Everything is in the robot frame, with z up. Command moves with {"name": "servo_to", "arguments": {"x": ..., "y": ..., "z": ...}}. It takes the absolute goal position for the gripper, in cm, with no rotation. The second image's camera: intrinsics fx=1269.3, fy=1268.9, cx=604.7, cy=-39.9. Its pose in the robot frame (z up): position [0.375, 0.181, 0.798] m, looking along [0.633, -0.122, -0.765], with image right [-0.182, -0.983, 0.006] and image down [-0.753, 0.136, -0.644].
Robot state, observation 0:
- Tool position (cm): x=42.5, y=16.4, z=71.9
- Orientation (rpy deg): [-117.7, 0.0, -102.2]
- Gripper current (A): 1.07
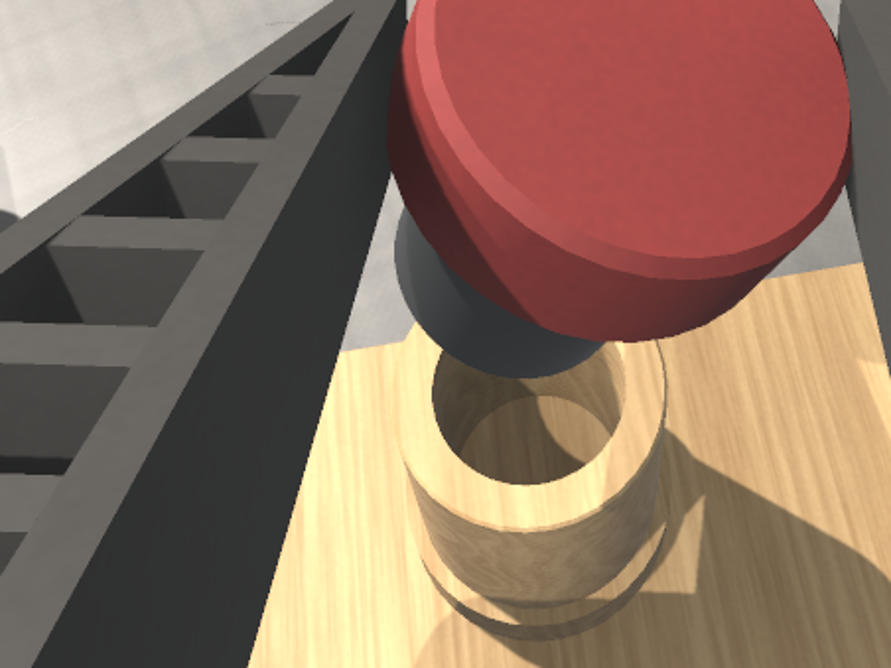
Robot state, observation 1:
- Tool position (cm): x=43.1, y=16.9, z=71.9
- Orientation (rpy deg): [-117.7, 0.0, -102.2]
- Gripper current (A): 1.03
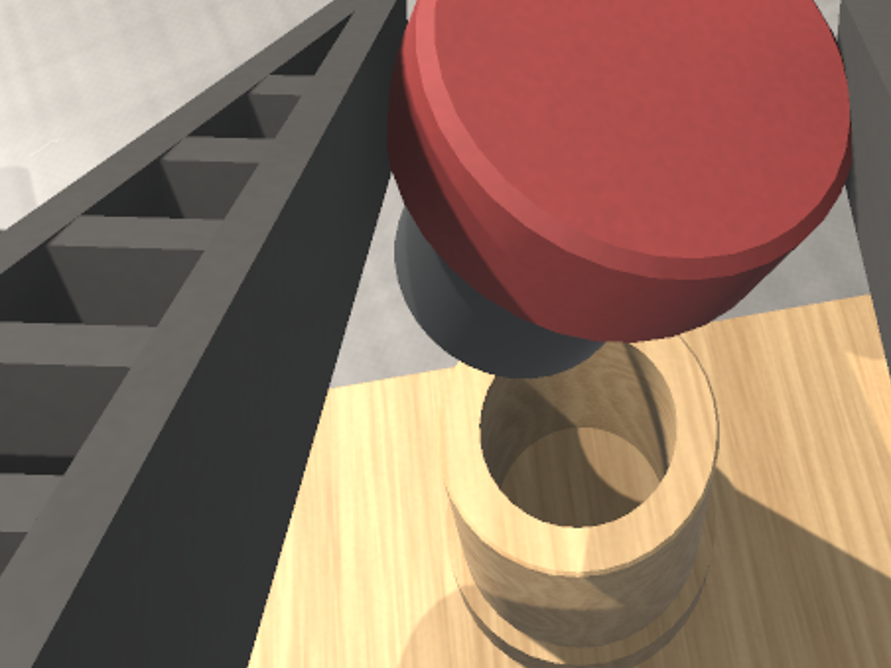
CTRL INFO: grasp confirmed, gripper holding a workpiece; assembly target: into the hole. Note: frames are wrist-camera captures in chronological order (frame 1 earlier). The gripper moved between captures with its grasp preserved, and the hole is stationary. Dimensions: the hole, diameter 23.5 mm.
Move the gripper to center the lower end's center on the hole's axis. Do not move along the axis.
{"name": "servo_to", "arguments": {"x": 43.2, "y": 16.3, "z": 71.9}}
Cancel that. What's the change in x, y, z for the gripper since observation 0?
x=0.6, y=0.5, z=0.0
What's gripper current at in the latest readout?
1.03 A
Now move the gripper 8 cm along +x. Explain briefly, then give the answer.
Now at x=43.1, y=16.9, z=71.9
Move by x=8.0, y=0.0, z=0.0
x: 43.1 + 8.0 = 51.1
y: 16.9 + 0.0 = 16.9
z: 71.9 + 0.0 = 71.9
So: {"name": "servo_to", "arguments": {"x": 51.1, "y": 16.9, "z": 71.9}}
